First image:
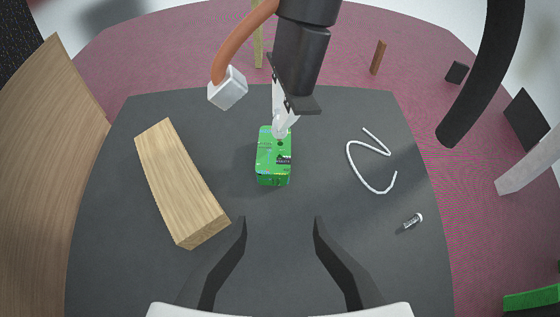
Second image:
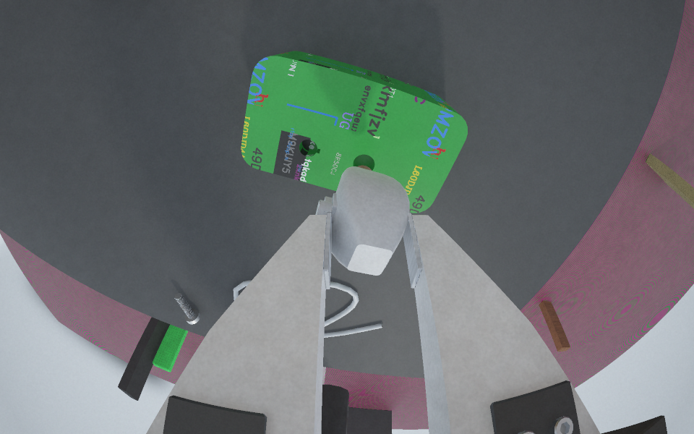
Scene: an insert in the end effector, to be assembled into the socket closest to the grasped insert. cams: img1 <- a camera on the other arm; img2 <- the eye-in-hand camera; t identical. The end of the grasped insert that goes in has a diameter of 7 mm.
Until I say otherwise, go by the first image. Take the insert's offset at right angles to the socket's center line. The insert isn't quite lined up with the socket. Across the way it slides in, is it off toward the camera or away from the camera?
toward

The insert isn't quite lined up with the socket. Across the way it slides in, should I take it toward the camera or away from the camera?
away

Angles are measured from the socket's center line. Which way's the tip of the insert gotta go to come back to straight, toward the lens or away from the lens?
Away

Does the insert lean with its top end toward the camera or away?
away

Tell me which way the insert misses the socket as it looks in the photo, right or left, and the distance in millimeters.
Left, 1.1 millimeters

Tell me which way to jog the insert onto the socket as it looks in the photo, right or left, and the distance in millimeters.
Right, 1.1 millimeters

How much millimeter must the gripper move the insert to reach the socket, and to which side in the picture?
1.1 mm to the right
